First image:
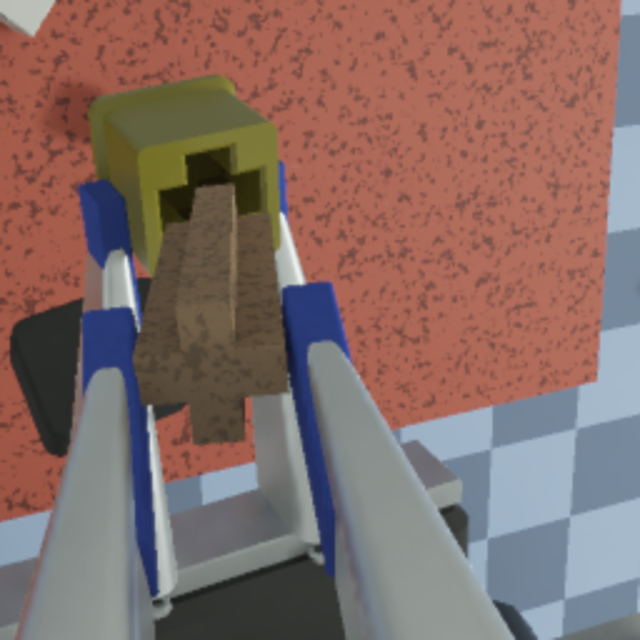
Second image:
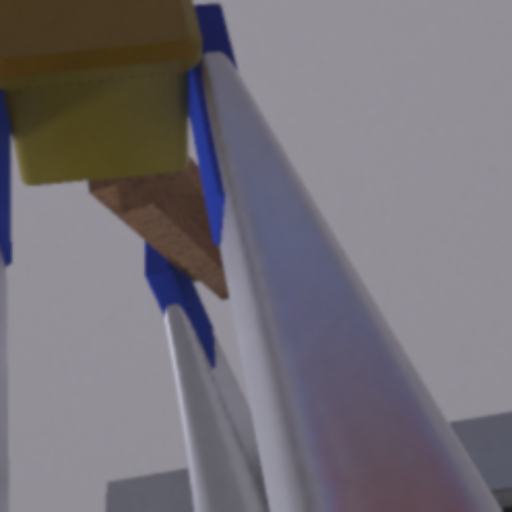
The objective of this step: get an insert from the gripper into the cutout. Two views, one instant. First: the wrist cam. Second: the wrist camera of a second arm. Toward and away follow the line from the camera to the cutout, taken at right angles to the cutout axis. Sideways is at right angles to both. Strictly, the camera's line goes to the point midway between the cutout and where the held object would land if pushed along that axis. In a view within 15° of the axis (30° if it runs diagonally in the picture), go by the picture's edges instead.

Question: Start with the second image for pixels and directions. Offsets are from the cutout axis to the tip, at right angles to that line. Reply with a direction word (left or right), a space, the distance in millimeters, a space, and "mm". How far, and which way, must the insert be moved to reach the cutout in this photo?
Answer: left 4.0 mm

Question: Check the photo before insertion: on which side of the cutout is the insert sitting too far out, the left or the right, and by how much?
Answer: The right, 4.0 mm

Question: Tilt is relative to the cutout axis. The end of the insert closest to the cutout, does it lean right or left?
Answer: It leans left.

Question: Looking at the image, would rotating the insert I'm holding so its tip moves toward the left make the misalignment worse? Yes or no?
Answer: Yes

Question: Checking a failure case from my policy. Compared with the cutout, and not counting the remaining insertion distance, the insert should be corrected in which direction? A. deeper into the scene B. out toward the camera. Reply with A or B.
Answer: B

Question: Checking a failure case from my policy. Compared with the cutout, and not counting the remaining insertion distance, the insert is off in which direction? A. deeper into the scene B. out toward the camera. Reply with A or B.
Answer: A

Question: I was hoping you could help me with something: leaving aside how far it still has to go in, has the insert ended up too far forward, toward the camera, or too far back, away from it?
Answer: back

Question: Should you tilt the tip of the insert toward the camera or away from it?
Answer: away

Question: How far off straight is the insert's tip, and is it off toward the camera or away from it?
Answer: 12°, toward the camera
